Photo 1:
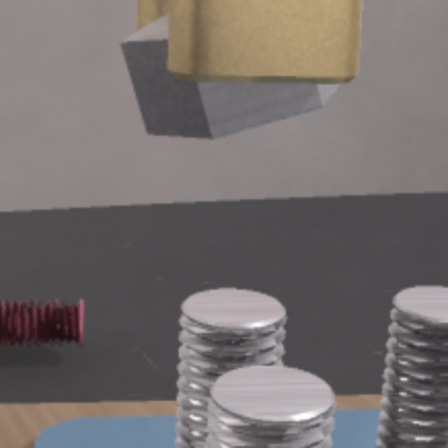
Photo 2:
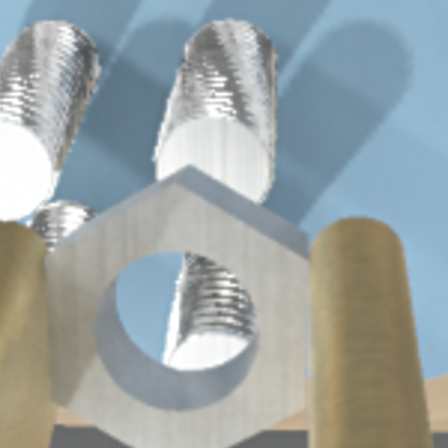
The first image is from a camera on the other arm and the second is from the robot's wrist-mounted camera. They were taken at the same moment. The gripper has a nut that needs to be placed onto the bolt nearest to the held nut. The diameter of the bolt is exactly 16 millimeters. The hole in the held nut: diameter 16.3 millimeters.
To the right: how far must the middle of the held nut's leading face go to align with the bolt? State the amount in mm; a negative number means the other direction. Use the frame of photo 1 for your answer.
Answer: -1
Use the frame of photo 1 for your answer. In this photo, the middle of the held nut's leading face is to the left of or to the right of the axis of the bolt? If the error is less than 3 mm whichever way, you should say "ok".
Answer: ok
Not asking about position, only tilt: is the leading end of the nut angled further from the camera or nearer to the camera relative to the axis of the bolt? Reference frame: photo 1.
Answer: Further
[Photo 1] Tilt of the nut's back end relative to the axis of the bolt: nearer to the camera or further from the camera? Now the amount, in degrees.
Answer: 4.0° nearer
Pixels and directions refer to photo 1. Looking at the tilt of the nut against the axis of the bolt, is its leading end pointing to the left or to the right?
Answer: Right
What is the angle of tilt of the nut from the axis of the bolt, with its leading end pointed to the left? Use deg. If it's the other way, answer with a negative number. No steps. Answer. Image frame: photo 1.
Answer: -16.7
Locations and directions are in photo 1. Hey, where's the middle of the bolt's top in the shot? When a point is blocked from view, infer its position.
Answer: (233, 305)
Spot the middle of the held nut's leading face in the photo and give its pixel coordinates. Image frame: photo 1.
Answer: (249, 105)
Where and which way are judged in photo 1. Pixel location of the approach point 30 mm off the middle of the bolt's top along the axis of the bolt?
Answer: (242, 103)
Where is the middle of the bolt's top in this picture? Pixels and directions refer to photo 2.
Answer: (212, 171)
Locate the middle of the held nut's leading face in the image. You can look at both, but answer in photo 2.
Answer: (189, 298)
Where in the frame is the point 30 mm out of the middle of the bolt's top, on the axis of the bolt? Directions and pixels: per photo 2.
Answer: (194, 291)
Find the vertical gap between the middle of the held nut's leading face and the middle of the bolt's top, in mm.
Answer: 30
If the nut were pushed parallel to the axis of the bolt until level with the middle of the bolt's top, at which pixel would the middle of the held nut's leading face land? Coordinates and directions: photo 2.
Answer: (208, 177)
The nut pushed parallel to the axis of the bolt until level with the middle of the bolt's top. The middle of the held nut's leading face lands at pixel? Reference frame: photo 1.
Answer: (240, 306)
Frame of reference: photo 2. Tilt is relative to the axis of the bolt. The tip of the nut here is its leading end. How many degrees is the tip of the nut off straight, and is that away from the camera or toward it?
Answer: 16.9°, away from the camera
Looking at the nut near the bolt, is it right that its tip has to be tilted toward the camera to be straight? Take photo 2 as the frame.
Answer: Yes
